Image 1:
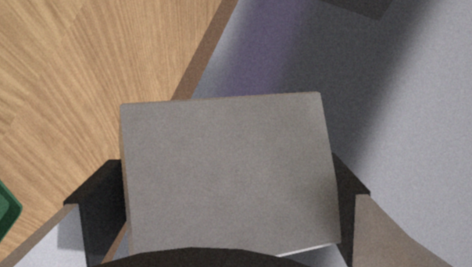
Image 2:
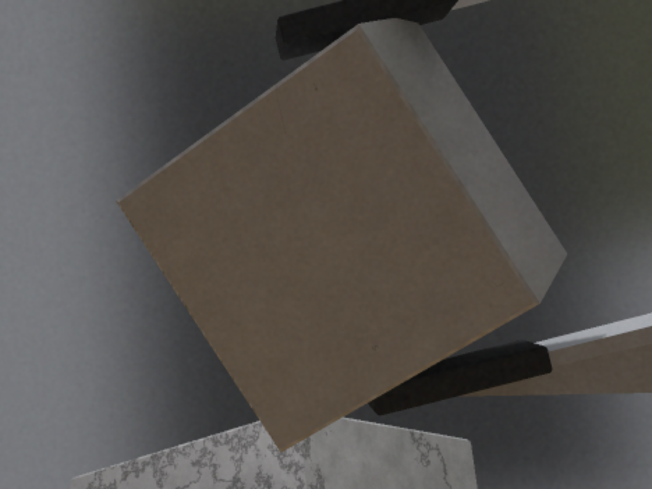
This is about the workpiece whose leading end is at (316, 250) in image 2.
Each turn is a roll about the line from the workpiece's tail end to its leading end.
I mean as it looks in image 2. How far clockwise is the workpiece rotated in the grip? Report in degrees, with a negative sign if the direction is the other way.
-18

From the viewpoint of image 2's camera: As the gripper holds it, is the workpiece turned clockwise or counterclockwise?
counterclockwise

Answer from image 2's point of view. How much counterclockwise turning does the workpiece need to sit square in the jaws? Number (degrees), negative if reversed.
-18
